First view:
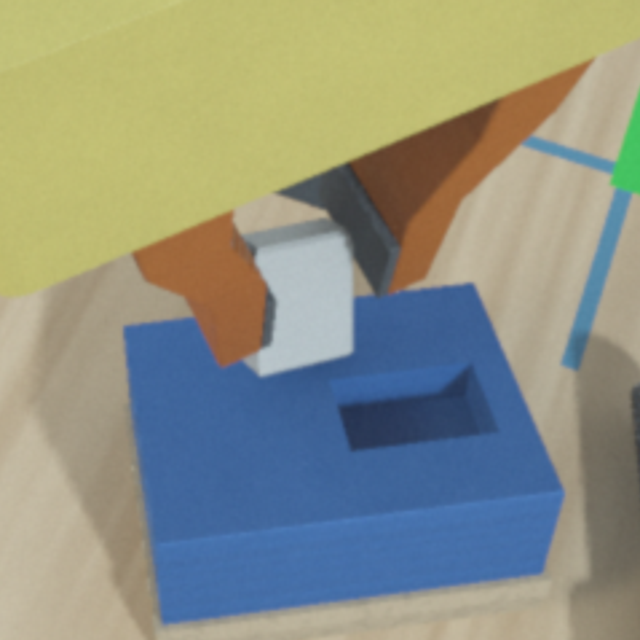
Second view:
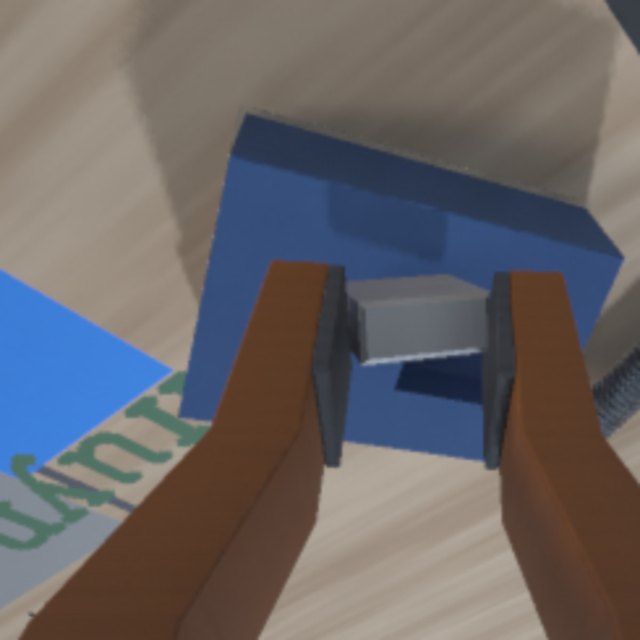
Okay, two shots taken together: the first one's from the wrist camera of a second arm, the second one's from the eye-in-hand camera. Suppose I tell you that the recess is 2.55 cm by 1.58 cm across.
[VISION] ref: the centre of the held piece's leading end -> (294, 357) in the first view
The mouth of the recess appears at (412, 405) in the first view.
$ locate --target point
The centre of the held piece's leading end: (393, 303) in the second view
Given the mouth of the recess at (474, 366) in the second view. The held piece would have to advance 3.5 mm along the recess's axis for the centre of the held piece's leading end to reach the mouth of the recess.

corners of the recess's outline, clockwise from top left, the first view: (329, 380), (471, 362), (499, 432), (350, 451)
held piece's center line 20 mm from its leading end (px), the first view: (293, 252)
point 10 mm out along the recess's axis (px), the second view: (483, 398)
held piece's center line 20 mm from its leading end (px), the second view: (422, 323)
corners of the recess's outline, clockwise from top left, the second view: (419, 315), (552, 343), (523, 412), (394, 389)
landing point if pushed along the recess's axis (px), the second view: (392, 293)
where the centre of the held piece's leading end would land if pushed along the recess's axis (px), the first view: (294, 371)

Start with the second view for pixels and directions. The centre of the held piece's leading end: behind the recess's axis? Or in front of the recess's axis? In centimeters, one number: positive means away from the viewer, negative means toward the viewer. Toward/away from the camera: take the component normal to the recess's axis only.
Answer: -1.8

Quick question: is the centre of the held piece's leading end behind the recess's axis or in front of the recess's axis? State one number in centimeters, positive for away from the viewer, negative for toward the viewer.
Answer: -1.8

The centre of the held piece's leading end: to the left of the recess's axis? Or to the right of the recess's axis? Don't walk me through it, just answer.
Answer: left

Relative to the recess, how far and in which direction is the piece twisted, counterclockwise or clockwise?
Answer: It's twisted 16° counterclockwise.

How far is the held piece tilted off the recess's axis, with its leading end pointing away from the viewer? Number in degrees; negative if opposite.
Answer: 18

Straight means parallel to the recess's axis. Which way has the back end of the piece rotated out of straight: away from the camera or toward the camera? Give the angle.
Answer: Toward the camera, 18°
